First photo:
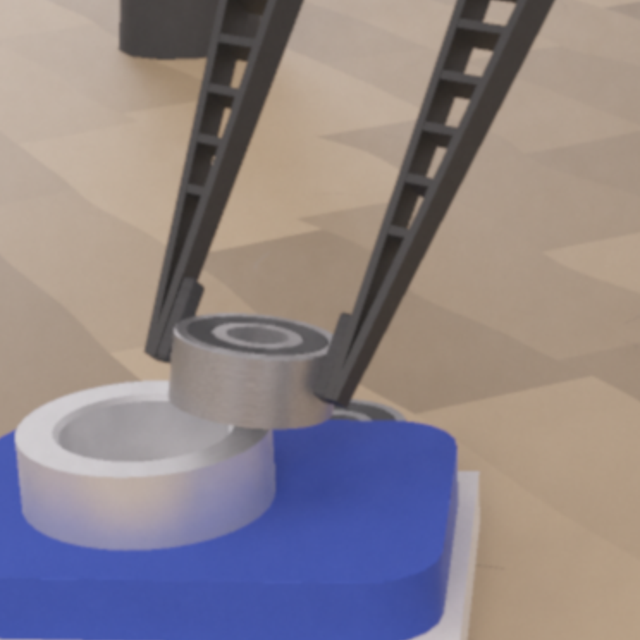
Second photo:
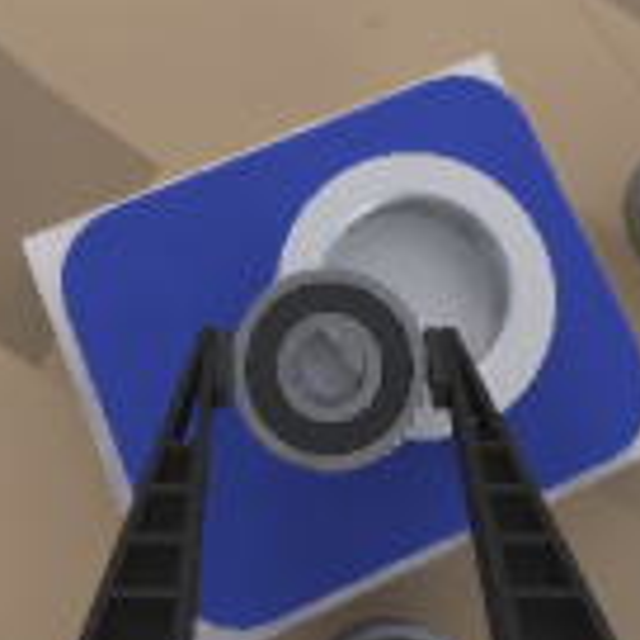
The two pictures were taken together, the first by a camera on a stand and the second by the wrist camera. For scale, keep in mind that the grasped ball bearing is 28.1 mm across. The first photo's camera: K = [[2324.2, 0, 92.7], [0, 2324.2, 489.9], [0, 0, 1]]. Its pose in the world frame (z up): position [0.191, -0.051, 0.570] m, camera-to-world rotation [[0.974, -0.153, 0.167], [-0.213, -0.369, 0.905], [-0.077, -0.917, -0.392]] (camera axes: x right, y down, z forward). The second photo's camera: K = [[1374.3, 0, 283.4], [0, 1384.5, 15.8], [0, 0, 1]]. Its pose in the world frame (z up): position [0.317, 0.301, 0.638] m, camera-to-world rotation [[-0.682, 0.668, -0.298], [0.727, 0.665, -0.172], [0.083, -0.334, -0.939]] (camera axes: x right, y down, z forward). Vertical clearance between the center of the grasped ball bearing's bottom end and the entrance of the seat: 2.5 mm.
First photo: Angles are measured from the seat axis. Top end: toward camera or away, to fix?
toward
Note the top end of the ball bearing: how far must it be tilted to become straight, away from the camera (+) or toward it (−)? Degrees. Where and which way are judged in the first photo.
-4°
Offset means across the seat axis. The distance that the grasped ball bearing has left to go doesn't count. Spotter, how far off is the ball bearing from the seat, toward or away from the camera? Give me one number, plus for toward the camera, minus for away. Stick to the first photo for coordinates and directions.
-1.4 mm
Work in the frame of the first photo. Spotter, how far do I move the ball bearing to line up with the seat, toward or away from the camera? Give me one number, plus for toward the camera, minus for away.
+1.4 mm
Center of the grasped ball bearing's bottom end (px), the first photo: [250, 403]
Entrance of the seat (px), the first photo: [143, 426]
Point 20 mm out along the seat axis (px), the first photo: [134, 314]
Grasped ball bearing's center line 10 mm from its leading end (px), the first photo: [256, 346]
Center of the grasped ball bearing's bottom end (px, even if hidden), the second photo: [327, 363]
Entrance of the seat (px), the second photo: [417, 290]
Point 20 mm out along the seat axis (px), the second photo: [442, 269]
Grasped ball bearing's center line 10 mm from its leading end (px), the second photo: [328, 366]
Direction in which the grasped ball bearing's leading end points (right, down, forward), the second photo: [0.01, 0.20, 0.98]
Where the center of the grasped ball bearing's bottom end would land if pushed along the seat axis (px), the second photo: [325, 365]
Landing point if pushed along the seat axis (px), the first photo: [251, 416]
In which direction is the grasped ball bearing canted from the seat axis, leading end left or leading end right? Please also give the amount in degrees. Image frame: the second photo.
Right, 5°
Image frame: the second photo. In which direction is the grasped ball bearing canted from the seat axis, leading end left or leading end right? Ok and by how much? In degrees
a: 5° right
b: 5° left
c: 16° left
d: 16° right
a
